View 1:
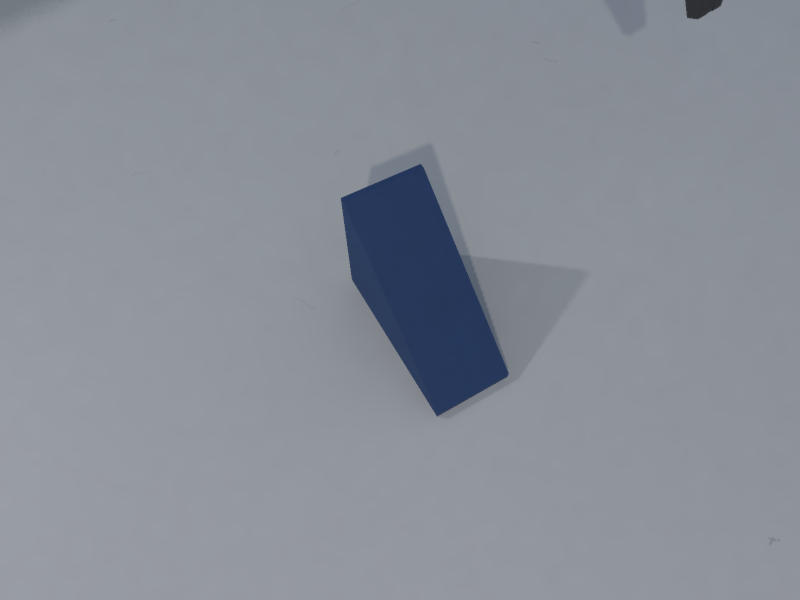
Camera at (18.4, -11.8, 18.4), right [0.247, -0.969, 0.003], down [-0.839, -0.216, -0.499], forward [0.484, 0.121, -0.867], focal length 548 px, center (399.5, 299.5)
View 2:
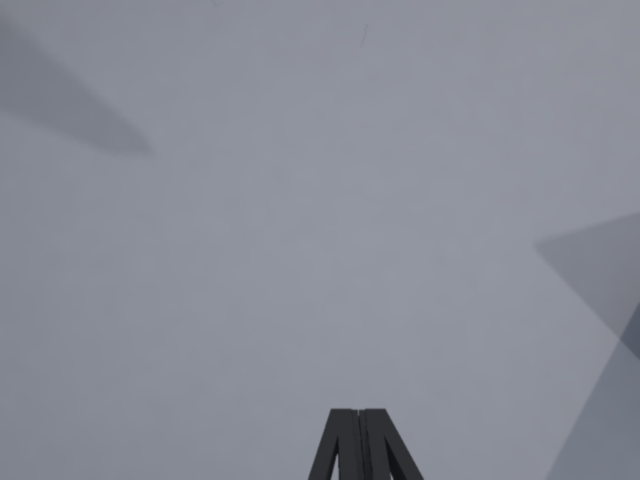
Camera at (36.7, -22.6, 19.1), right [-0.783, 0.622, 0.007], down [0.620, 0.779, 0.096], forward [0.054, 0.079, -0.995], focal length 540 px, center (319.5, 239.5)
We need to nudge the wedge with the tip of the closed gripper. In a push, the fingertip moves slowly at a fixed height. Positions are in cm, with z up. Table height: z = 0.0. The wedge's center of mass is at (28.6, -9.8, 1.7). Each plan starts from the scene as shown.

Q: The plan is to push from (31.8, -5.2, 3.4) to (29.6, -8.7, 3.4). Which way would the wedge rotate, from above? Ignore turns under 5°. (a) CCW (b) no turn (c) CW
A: b

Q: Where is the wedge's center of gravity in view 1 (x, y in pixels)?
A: (414, 283)

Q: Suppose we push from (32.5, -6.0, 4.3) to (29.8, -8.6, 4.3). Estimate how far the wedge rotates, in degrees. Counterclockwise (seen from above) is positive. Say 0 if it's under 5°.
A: 0
